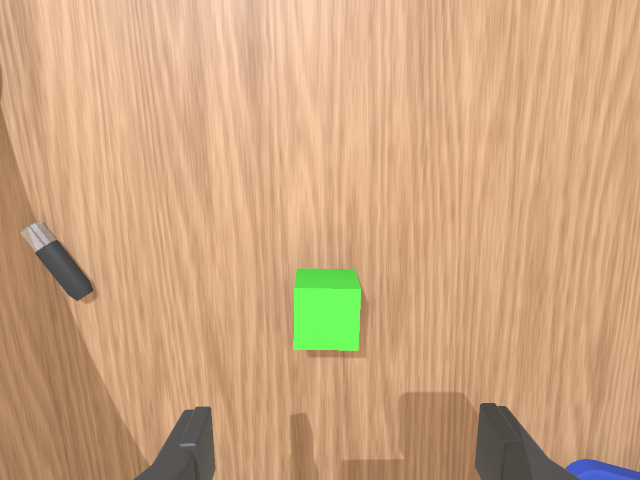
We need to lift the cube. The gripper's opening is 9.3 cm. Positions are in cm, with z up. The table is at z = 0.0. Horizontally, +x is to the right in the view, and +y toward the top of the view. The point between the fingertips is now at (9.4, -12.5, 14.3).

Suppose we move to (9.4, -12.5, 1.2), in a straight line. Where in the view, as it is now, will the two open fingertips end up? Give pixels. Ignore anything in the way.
(258, 301) and (404, 300)

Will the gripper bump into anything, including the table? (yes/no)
no

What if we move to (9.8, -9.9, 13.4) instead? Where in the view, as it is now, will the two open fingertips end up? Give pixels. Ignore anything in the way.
(226, 358) and (484, 356)

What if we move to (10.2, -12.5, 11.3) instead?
(250, 390) and (472, 388)

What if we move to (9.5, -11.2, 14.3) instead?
(215, 405) and (483, 401)

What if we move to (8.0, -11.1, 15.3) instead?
(162, 421) and (449, 418)

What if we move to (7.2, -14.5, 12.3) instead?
(172, 448) and (401, 445)
